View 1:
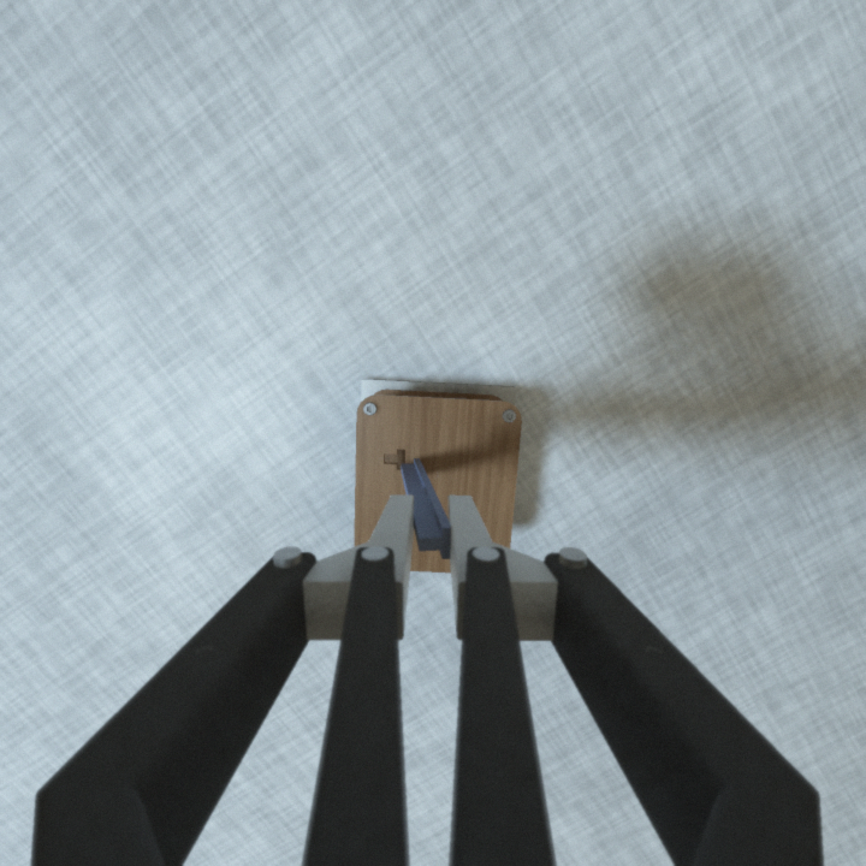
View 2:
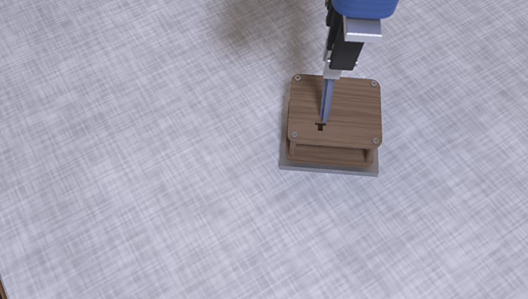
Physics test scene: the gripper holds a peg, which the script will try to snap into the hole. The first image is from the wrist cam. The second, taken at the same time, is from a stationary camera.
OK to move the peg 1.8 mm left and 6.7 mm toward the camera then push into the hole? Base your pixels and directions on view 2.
No. Swing the peg's rear end 3° right and 7° toward the camera, pivoting on its tip. Twist it 3° clockwise, as seen from its rear end. Then make that move, and guide it straight in.
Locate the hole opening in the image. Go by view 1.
[394, 459]
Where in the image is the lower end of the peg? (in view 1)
[410, 467]
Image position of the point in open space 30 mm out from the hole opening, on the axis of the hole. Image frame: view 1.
[386, 481]
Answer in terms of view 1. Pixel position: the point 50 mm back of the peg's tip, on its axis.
[423, 508]
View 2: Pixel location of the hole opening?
[320, 126]
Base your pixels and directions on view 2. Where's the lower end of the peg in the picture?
[324, 119]
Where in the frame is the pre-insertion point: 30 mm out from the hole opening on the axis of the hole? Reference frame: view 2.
[324, 104]
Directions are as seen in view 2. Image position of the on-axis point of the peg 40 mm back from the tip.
[329, 84]
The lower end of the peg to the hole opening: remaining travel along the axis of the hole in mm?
0.7 mm
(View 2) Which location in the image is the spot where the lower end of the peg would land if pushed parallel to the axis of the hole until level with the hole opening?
[324, 119]
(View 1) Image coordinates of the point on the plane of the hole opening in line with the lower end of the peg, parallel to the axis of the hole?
[410, 466]
